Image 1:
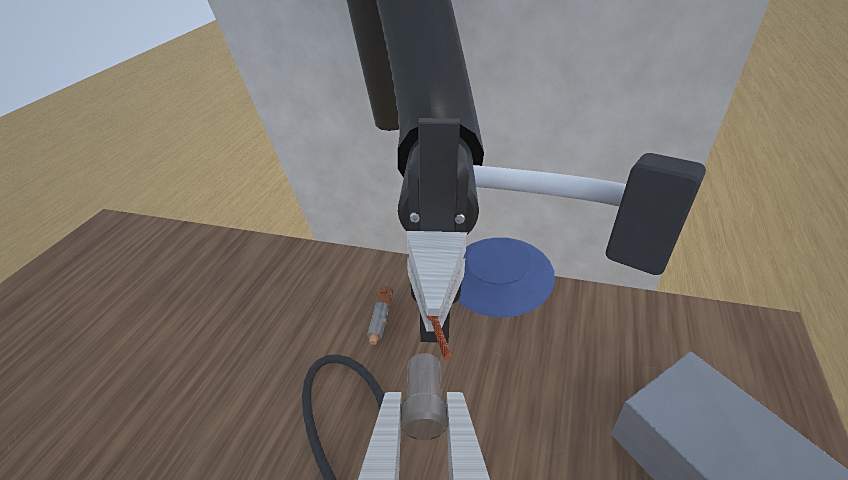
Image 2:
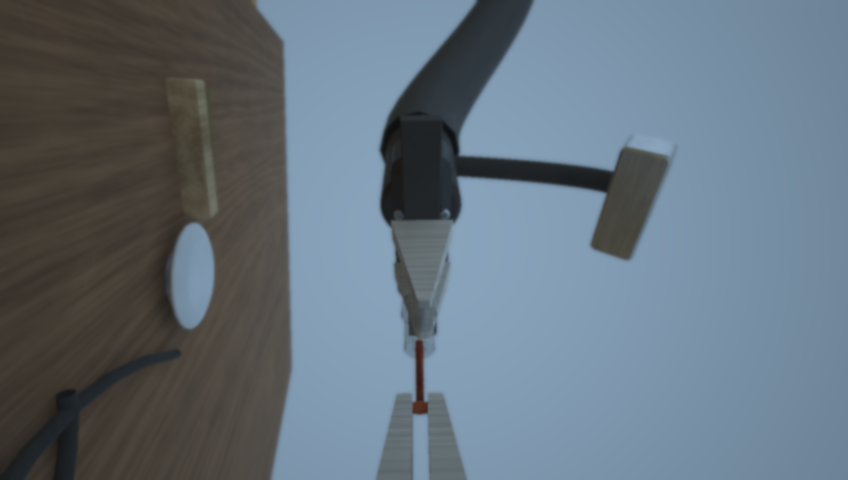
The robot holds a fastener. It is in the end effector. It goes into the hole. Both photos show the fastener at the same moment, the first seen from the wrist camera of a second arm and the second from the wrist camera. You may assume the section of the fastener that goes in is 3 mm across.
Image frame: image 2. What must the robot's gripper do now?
Tilt the fastener's back end 13° toward the viewer, pivoting on its tip. Move the fastener 8.4 mm away from the viewer. Then push it straight in.
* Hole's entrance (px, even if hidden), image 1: (424, 363)
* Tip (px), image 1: (447, 357)
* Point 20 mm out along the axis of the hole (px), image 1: (424, 321)
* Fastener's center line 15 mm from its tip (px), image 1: (436, 326)
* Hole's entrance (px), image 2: (419, 350)
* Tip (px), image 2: (419, 341)
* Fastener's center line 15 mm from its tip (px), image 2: (419, 384)
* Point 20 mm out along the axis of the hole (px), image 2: (420, 401)
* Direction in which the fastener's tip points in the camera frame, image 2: [-0.02, -0.77, 0.63]
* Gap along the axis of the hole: 2.5 mm
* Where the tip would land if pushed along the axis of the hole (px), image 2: (419, 335)
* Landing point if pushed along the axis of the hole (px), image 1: (448, 363)
